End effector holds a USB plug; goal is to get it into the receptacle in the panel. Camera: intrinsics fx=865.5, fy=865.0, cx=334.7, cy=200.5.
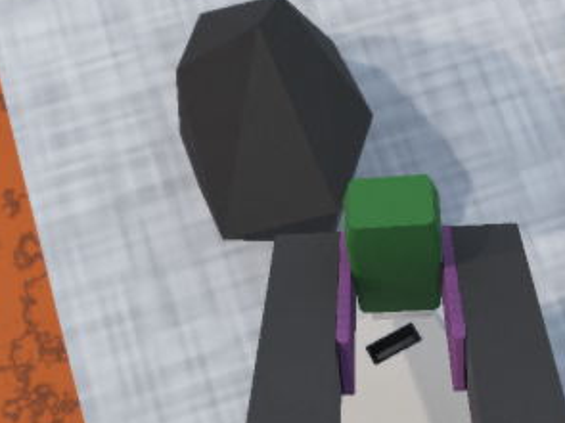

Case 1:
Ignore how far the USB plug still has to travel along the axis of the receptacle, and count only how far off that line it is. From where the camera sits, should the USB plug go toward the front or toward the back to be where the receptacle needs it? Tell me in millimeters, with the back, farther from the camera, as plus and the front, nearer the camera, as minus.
+2.2 mm

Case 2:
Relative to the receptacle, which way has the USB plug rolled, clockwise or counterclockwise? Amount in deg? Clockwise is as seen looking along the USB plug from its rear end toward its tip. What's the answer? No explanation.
27° clockwise

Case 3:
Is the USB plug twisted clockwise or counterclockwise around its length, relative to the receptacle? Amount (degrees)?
27° clockwise

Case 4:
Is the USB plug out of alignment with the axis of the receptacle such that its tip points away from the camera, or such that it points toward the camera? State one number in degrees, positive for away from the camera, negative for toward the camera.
0

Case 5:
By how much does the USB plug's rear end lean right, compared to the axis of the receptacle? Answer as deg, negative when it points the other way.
-1
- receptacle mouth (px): [393, 343]
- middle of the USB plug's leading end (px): [401, 308]
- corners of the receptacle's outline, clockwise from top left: [364, 347], [411, 321], [422, 339], [375, 365]
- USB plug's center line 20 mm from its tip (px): [397, 270]
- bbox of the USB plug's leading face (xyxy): [371, 296, 431, 320]
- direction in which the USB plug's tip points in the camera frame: [0.10, 0.46, 0.88]
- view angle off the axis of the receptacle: 19°
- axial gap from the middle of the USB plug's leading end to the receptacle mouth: 28.2 mm
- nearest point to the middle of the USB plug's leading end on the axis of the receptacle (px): [389, 299]
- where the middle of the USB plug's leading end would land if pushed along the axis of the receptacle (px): [403, 352]
